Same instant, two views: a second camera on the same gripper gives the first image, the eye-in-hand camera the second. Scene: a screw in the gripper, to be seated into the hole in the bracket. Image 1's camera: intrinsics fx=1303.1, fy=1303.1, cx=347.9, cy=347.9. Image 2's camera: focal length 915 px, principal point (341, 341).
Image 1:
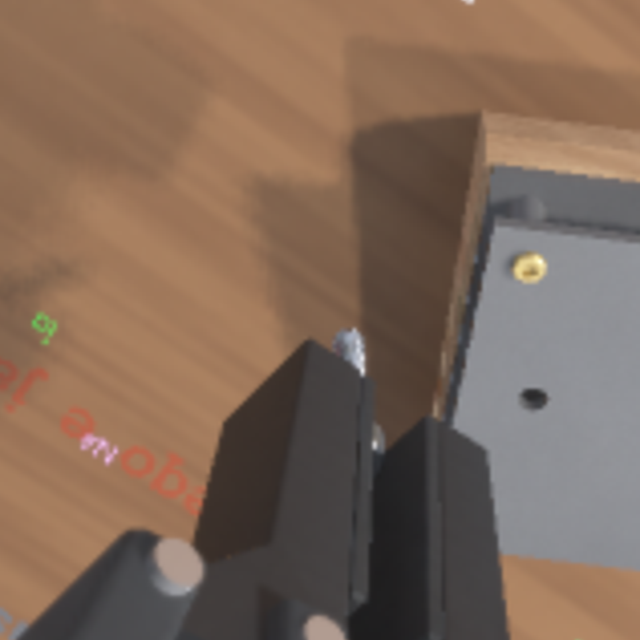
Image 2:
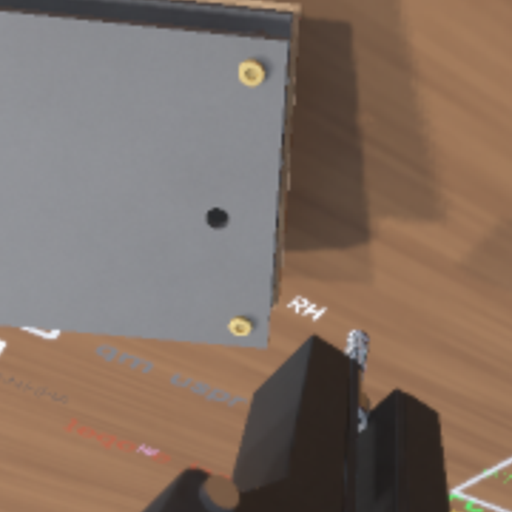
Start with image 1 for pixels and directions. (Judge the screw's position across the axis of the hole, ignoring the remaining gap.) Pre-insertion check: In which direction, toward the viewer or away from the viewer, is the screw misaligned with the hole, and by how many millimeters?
Toward the viewer, 19.4 mm

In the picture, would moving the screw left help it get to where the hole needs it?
No

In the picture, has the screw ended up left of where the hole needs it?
Yes

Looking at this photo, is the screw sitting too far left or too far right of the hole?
It's sitting too far left.
